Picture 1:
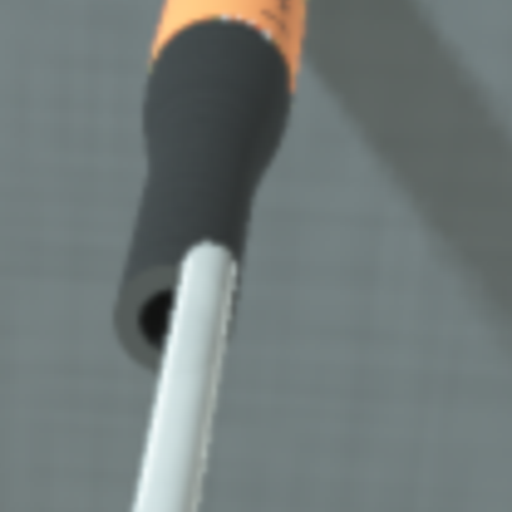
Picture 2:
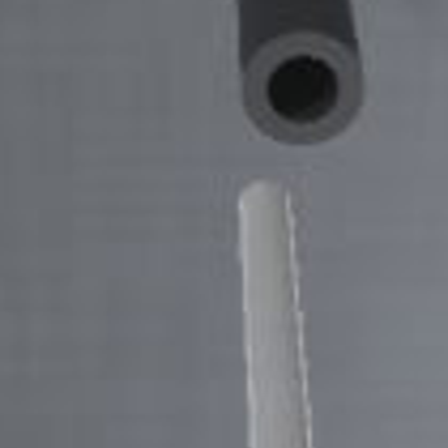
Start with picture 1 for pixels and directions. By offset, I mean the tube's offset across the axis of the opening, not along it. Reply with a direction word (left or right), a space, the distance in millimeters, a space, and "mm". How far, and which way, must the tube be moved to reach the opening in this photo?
left 2.6 mm
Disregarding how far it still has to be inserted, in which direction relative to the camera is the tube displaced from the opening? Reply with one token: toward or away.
toward
